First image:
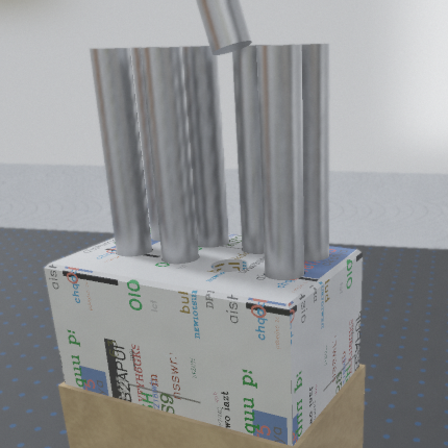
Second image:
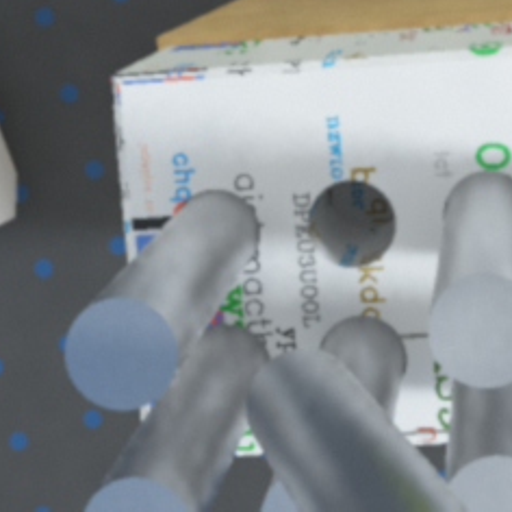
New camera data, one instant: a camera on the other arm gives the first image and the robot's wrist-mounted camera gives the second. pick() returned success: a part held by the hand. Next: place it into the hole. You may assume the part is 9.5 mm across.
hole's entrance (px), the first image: [230, 265]
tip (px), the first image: [232, 48]
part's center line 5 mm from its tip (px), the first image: [225, 25]
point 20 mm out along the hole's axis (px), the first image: [225, 185]
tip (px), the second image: [302, 404]
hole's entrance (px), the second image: [351, 224]
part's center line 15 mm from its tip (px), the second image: [342, 460]
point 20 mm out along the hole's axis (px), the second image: [335, 262]
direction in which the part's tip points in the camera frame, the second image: [-0.26, -0.06, 0.96]
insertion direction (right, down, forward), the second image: [0.05, -0.06, 1.00]
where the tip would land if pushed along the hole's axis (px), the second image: [351, 271]
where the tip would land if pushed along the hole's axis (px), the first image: [243, 259]
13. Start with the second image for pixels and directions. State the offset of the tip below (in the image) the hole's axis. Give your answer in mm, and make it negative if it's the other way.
5.4
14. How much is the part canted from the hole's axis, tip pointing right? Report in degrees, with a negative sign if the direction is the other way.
-18
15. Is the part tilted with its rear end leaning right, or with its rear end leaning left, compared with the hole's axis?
right
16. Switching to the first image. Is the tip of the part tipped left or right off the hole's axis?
right
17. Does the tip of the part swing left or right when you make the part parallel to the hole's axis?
left
